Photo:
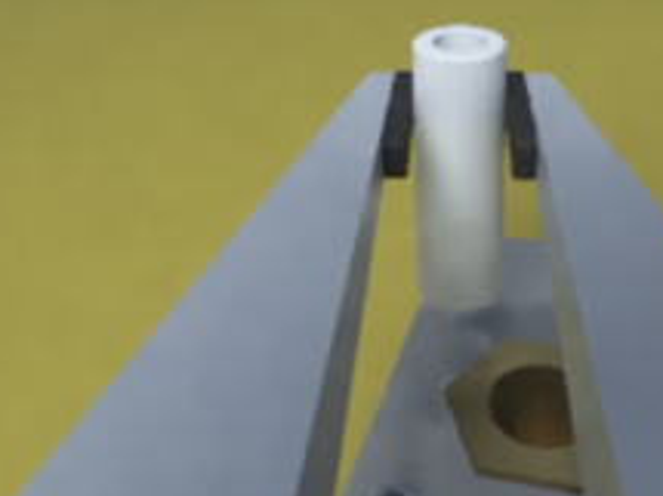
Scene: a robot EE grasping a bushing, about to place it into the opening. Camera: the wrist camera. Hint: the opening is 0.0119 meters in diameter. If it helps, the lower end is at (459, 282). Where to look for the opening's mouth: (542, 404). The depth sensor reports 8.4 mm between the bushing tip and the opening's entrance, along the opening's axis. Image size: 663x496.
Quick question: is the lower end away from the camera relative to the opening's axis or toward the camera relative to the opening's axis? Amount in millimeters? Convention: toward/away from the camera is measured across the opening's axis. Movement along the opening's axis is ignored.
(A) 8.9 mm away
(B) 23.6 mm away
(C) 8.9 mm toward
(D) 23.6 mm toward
A
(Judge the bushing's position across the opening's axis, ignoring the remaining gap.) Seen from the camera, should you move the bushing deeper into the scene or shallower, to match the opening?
Shallower
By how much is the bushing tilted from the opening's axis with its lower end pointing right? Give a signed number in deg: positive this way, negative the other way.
0.0
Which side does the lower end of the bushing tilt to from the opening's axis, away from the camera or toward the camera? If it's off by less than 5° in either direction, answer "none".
none
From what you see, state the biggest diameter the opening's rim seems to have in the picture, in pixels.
110
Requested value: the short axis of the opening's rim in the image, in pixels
83
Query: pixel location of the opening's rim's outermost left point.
(487, 401)
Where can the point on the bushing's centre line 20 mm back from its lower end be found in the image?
(459, 127)
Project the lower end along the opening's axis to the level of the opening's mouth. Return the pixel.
(459, 342)
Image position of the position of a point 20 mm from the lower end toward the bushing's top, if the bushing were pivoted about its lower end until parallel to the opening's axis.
(459, 127)
